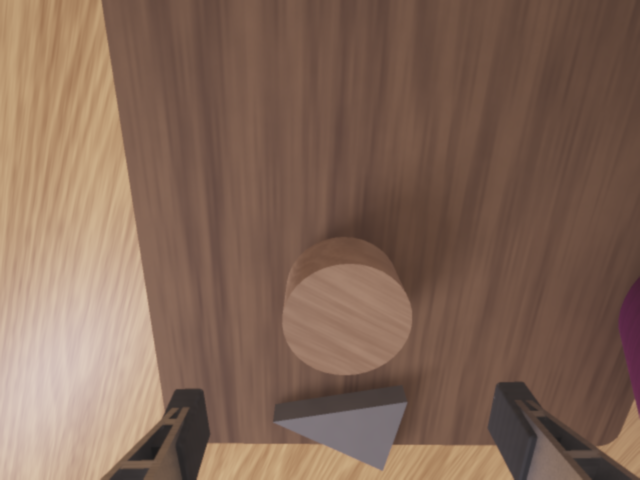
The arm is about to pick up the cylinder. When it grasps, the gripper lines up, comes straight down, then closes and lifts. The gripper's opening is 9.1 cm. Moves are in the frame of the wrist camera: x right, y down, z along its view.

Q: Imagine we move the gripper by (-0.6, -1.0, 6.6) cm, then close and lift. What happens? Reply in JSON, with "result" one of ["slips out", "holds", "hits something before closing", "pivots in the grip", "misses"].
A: {"result": "holds"}

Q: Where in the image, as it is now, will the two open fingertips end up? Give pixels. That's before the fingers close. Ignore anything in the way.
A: (233, 331) and (418, 327)

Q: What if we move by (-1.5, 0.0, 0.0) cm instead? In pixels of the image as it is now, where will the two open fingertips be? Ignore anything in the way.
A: (160, 412) and (444, 406)

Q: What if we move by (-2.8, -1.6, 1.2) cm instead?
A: (136, 351) and (395, 345)

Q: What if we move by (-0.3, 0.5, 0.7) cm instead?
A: (205, 417) and (474, 411)
